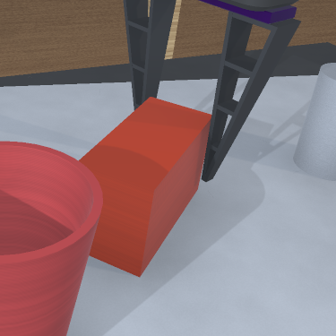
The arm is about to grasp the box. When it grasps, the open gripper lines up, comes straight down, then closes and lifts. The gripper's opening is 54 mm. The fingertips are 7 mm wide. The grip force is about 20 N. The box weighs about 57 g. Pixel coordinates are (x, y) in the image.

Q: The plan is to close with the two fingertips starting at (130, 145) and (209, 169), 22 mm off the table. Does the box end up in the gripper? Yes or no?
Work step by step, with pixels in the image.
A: Way in: clear.
The fingers overlap it by 34 mm from their tips.
Width at the pads: 42 mm
Once gripped, the pads press on it head-on.
Weight: about 57 g
Center of mass: (145, 177), 39 mm horizontally from the middle of where it's gripped
The pads can hold that.
Answer: Yes
